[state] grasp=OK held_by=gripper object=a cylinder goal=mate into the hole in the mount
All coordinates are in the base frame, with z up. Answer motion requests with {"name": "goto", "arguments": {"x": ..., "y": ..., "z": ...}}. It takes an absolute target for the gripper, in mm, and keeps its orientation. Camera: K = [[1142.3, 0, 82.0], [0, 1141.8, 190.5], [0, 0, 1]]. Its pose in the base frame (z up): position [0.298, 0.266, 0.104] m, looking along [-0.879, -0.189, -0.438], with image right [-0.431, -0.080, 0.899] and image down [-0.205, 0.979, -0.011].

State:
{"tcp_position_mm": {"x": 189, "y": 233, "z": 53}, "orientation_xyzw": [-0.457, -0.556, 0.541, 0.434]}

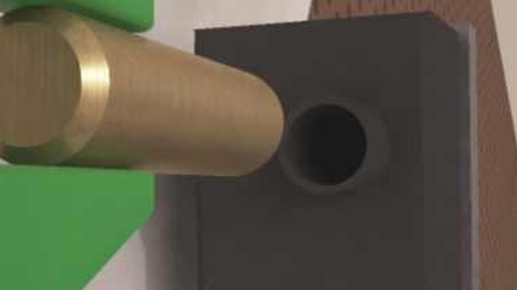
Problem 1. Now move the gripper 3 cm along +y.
{"name": "goto", "arguments": {"x": 189, "y": 263, "z": 53}}
